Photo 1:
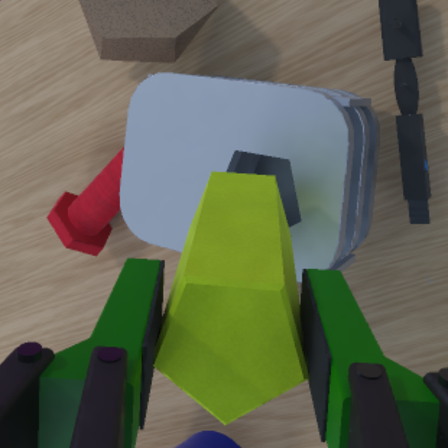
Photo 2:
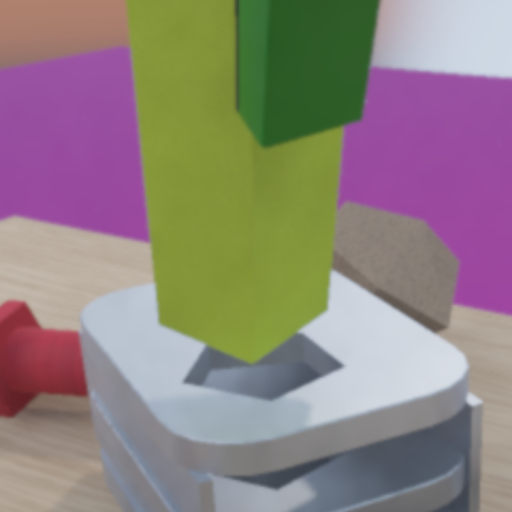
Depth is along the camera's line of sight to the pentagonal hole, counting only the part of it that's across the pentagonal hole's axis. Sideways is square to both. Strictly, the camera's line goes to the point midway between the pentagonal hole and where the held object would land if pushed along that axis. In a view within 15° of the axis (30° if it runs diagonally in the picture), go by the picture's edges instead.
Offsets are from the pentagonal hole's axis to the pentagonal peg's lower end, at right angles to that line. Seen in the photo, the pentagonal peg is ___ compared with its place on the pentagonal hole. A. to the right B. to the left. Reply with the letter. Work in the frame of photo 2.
B
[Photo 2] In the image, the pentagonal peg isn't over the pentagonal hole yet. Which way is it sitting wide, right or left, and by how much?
Left, 4 mm
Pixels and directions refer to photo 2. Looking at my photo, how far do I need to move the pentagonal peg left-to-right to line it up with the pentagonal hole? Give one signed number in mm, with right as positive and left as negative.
+4 mm
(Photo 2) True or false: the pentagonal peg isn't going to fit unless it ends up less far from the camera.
False
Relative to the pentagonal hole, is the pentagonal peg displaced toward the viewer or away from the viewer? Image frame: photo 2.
Toward the viewer
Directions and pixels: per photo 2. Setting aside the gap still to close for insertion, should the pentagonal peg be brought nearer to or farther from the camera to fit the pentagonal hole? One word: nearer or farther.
farther
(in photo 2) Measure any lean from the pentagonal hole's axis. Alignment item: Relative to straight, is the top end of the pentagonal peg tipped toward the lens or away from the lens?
The top end is tipped 25° toward the lens.
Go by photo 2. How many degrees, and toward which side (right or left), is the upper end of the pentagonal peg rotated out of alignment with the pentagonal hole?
3° to the right
